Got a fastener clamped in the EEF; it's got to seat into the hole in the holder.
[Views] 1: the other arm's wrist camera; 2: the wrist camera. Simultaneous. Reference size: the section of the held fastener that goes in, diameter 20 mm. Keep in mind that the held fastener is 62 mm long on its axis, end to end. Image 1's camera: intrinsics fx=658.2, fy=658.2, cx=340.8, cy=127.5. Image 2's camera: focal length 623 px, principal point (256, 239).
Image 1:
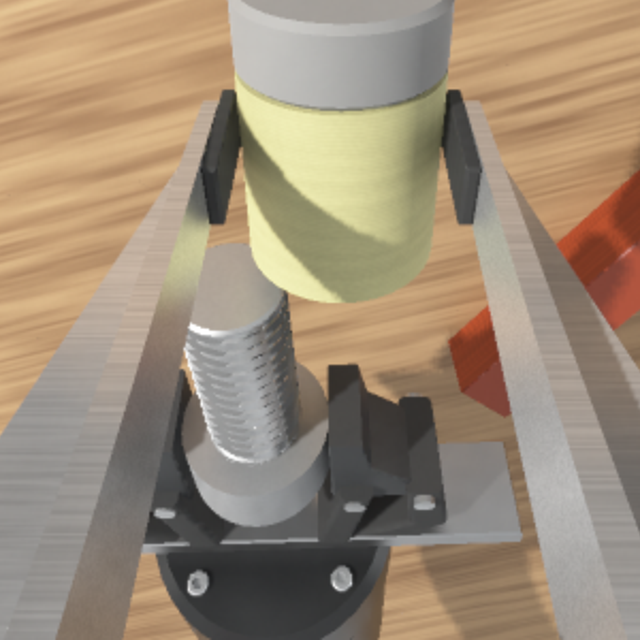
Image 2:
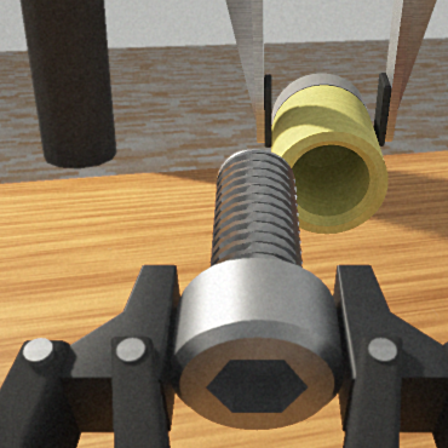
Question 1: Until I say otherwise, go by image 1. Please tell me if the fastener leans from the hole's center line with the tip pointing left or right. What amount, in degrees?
2° left
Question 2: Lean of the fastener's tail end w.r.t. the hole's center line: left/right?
Right
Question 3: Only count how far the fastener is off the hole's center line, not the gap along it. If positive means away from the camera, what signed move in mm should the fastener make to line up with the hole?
+2.8 mm
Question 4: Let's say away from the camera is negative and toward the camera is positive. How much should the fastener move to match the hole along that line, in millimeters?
-2.8 mm
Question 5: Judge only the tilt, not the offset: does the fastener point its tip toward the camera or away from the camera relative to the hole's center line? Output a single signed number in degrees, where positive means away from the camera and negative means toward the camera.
-7
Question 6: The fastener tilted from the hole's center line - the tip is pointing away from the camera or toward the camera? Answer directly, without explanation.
Toward
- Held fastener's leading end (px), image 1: (227, 284)
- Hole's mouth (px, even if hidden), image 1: (341, 235)
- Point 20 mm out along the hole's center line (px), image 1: (341, 318)
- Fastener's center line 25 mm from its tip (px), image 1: (244, 365)
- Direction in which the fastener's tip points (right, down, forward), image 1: [-0.02, -0.78, -0.63]
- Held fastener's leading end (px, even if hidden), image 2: (255, 180)
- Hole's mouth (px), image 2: (329, 185)
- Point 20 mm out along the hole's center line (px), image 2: (336, 226)
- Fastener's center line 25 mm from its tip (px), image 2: (256, 246)
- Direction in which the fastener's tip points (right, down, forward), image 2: [0.00, -0.66, 0.75]
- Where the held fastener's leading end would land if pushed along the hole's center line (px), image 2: (256, 168)
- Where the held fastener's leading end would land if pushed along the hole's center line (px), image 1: (224, 256)
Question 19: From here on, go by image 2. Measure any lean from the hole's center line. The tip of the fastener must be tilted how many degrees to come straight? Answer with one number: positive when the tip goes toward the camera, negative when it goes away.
-7°
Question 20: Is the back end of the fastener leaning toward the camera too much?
No
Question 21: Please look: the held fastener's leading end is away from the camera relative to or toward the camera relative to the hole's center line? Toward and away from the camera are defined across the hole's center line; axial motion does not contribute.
Toward
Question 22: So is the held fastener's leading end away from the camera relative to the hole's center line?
No
